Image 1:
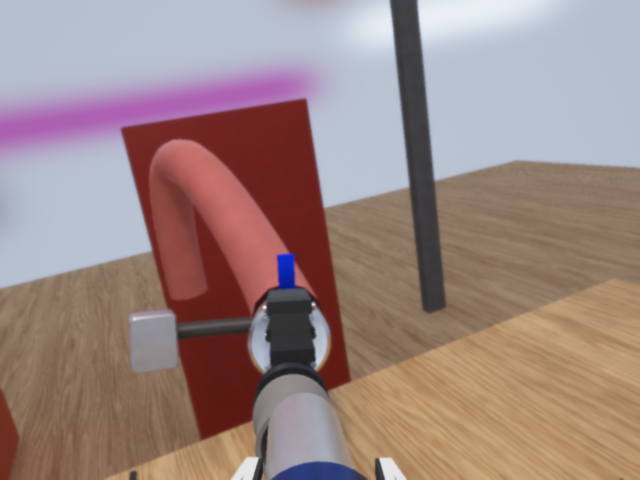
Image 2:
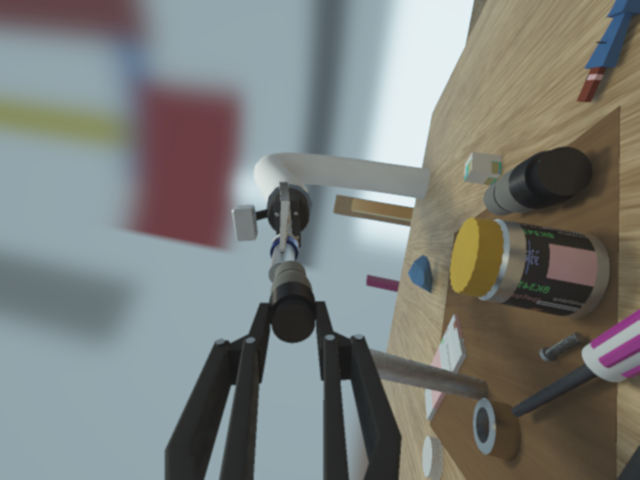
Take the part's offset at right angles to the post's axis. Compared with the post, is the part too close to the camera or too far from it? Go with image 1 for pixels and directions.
Too far
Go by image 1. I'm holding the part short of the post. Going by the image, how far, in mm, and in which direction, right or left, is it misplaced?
3.3 mm, left
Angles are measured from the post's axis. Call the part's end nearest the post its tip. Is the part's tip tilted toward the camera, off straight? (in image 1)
Yes.
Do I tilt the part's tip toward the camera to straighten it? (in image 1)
No.
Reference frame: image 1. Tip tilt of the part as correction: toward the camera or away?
As correction, the tip should be tilted 3° away from the camera.
